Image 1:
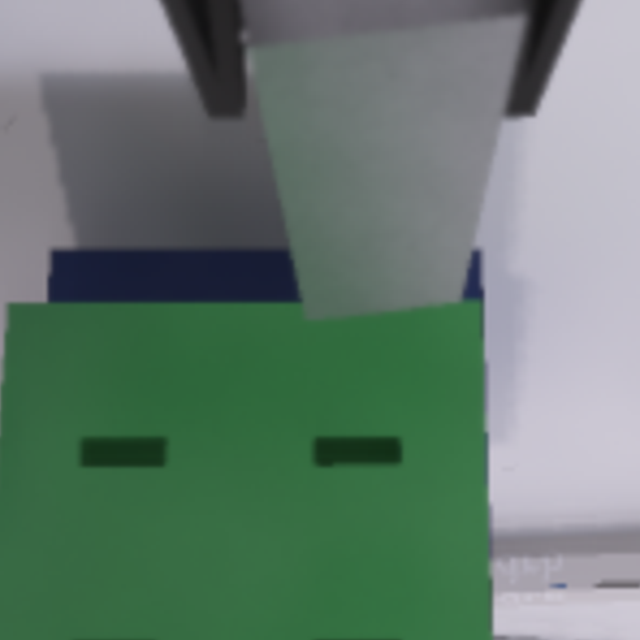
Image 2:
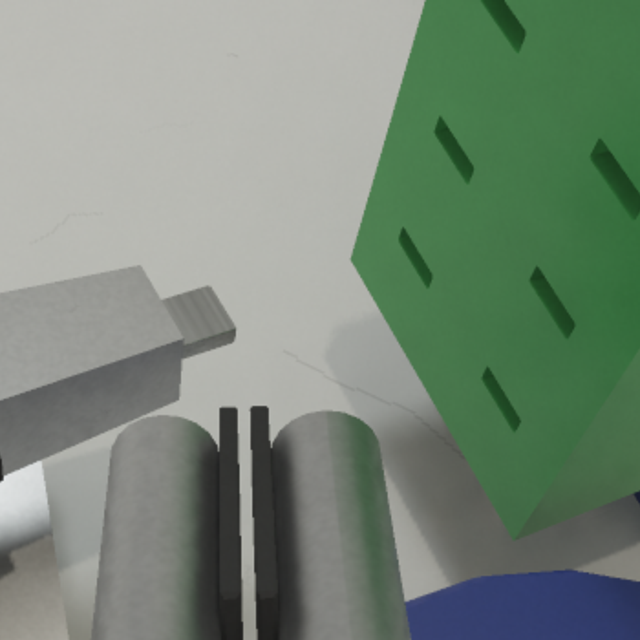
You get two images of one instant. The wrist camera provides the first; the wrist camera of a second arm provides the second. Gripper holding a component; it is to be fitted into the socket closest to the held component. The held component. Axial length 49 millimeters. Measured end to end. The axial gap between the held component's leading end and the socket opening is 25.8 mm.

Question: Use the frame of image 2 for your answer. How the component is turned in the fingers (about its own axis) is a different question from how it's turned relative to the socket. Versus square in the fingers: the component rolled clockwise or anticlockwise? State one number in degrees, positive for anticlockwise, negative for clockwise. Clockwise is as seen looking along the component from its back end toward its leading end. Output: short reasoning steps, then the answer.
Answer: Across its leading end, its midline runs from [209, 291] to [236, 335]
Square in the fingers, that would run from [209, 288] to [236, 338]
So it's rolled about 8° anticlockwise
=> +8
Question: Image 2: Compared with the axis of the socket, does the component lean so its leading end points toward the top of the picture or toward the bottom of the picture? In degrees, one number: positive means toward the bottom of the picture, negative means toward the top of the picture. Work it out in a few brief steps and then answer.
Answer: Leading end at [222, 313]
20 mm back along its center line: [69, 361]
If it were straight, that would be at [69, 364]
The difference has a component of 2.5 px toward the top of the picture
At about 8.52 px/mm, that's 2.5 / 8.52 = 0.3 mm
Its back end leans asin(0.3 / 20) = 1° that way, so its leading end points toward the bottom of the picture
=> +1
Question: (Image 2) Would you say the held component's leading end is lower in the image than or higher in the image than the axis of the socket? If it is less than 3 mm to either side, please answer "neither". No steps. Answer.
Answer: neither
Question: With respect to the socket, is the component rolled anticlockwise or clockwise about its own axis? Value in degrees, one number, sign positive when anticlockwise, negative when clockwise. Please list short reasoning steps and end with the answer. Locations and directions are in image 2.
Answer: Across its leading end, its midline runs from [209, 291] to [236, 335]
Matched to the socket, that would run from [209, 288] to [236, 338]
So it's rolled about 8° anticlockwise
=> +8
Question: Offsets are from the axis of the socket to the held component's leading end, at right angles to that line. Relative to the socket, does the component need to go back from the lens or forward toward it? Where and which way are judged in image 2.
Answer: Forward toward the lens, 1.4 mm.
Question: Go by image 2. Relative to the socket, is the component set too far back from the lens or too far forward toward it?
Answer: Too far back from the lens, 1.4 mm.
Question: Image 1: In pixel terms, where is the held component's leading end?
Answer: [374, 299]
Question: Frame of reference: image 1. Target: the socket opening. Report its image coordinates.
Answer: [357, 450]
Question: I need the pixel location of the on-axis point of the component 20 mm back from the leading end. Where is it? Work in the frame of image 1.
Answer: [372, 169]
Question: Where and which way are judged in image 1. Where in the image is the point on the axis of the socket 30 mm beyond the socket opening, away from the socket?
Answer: [354, 280]
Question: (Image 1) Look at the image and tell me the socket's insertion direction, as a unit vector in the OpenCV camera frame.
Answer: [0.00, 0.44, 0.90]
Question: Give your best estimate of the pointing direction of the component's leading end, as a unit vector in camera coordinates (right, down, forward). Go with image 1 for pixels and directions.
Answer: [0.00, 0.41, 0.91]
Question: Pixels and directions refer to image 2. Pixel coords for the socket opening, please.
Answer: [415, 257]
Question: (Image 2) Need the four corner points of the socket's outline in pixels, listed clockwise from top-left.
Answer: [402, 225], [433, 276], [427, 290], [397, 240]
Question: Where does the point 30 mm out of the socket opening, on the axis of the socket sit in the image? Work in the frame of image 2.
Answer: [197, 331]
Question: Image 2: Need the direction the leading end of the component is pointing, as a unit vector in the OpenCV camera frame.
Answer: [0.90, -0.31, 0.29]
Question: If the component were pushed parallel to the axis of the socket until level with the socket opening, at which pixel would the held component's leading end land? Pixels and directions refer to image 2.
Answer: [408, 251]
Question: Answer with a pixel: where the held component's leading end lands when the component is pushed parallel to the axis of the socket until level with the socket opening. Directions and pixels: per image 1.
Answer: [374, 443]
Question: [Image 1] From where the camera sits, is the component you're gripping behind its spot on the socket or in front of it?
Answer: Behind
